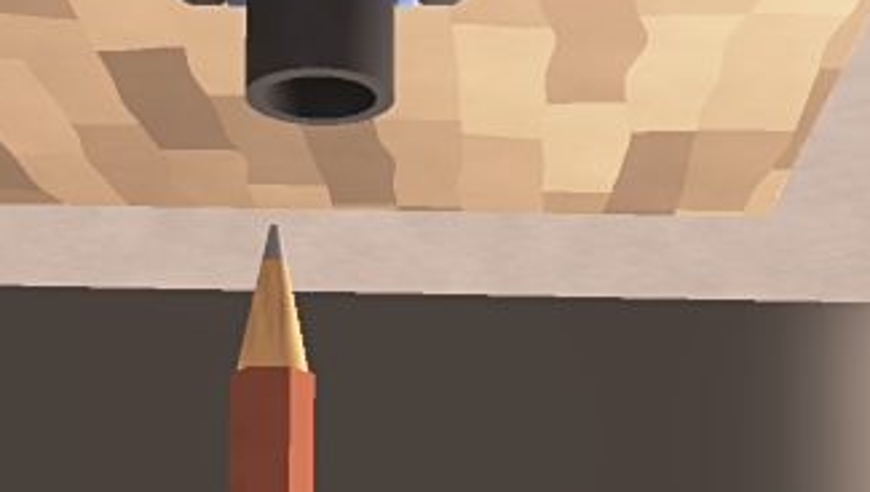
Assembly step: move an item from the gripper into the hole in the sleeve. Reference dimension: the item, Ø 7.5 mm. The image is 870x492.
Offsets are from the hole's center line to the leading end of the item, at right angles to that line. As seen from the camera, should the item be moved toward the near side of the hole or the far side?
far

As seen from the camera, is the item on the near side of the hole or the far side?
near

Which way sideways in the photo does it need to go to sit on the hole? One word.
right

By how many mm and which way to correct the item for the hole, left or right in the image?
4.1 mm right
